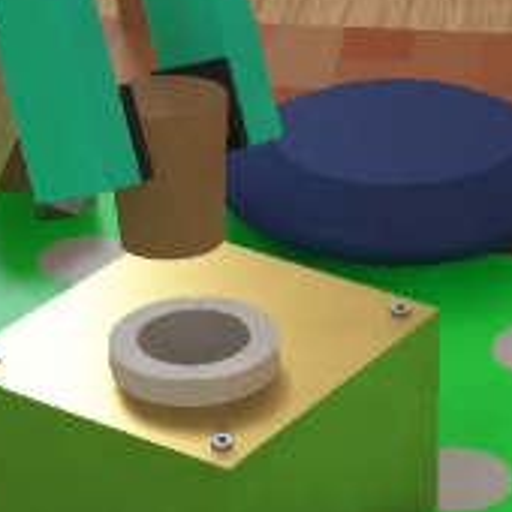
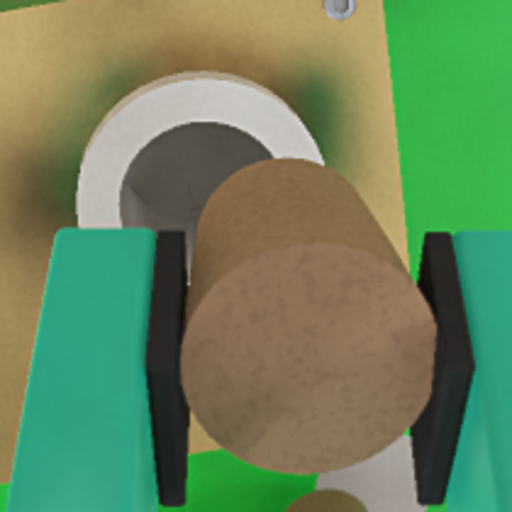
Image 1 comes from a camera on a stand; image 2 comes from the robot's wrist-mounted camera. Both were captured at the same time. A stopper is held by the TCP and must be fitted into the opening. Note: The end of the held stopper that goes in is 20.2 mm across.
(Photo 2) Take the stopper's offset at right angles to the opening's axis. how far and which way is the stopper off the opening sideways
7.4 mm right
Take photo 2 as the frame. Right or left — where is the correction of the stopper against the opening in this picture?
Left
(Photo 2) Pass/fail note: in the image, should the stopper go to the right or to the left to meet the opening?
To the left
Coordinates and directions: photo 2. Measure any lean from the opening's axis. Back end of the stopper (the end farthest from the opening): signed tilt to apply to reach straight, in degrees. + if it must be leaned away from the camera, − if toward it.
-2°
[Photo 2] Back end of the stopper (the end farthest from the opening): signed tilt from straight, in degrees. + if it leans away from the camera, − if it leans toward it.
2°
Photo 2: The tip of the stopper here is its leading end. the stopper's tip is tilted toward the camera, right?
yes
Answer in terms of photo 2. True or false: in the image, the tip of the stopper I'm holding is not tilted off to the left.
True
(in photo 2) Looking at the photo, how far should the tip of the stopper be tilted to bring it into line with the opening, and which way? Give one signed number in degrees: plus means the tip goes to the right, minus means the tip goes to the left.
-4°
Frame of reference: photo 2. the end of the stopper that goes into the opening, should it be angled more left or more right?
left
